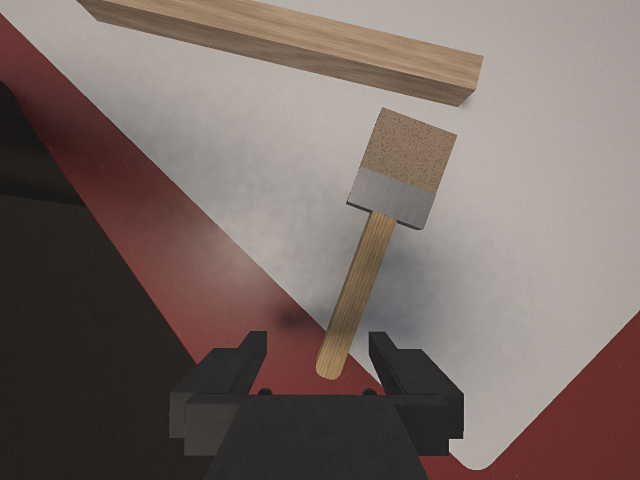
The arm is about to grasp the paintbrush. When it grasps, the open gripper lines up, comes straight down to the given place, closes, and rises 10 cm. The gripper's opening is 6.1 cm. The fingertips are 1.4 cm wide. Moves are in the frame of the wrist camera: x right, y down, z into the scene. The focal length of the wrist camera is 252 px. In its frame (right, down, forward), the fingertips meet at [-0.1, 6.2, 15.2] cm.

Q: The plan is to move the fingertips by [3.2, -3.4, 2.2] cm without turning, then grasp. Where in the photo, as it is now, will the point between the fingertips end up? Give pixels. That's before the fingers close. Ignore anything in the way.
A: [363, 280]

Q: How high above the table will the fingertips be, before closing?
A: 1.5 cm

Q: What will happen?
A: The fingers miss it, and close on air.
